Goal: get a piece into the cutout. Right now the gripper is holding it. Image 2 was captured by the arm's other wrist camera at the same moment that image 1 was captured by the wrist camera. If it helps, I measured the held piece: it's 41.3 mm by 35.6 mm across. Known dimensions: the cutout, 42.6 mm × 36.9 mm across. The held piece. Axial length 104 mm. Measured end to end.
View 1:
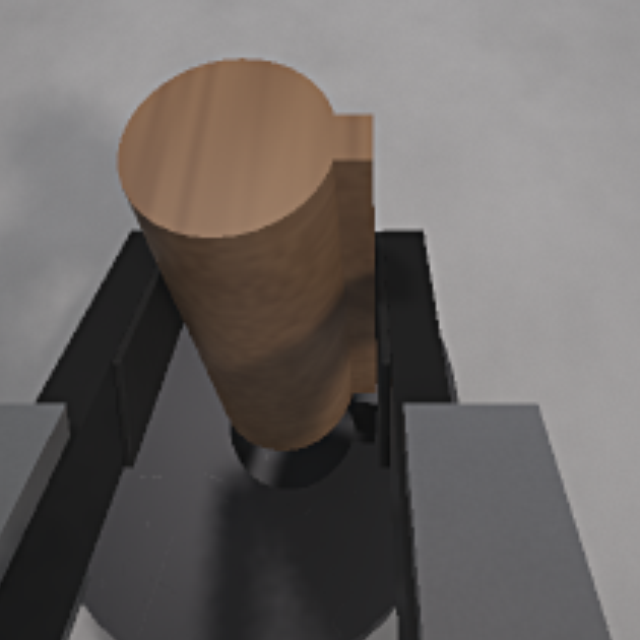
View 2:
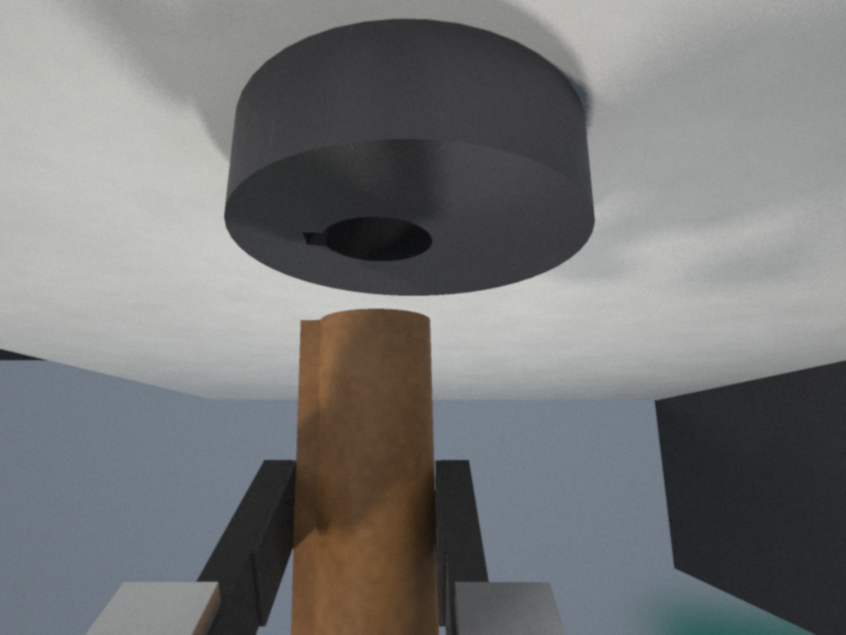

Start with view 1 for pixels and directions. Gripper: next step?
Tilt the piece's back end 2 deg toward the viewer, pivoting on its tip. Twist it 5 deg clockwise, as seen from its back end. Move the piece 0.8 mm to the left and 2.2 mm toward the viewer. Then slide it straight in.

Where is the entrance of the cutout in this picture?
(293, 415)

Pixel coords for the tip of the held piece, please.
(287, 375)

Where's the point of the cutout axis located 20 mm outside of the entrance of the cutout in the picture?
(288, 393)

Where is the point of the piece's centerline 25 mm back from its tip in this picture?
(278, 336)

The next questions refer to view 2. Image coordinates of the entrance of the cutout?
(377, 241)

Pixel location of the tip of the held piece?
(375, 321)

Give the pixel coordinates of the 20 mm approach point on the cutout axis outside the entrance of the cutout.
(376, 298)

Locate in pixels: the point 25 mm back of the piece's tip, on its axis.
(376, 399)

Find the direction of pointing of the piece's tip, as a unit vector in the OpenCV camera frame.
[-0.02, -0.98, 0.22]

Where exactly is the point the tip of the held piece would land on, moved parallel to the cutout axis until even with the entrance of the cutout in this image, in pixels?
(377, 244)

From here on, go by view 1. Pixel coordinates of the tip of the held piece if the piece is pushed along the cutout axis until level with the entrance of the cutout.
(294, 406)

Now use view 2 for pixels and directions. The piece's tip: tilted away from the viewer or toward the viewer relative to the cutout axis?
toward

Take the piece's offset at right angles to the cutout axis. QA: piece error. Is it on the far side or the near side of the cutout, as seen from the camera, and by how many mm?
Far side, 2.3 mm

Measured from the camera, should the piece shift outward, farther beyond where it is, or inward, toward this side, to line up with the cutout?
Inward

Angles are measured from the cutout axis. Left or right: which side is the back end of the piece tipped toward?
Right

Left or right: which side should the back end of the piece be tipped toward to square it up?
Left
